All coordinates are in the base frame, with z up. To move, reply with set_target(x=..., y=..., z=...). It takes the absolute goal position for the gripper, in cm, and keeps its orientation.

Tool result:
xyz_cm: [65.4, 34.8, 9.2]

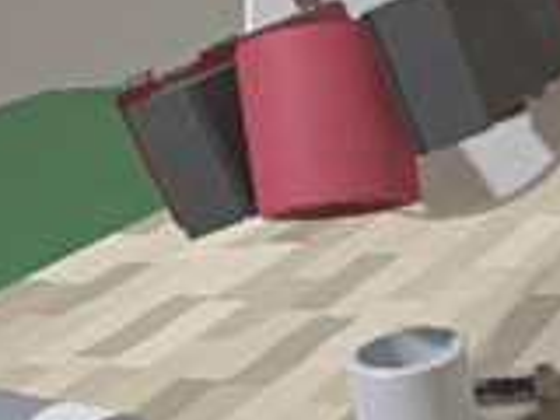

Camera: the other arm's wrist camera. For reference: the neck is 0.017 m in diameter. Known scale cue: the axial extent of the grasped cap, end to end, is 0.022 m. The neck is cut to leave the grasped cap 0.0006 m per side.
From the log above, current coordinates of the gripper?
[65.4, 34.8, 9.2]

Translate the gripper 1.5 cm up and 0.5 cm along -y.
set_target(x=65.4, y=34.3, z=10.7)
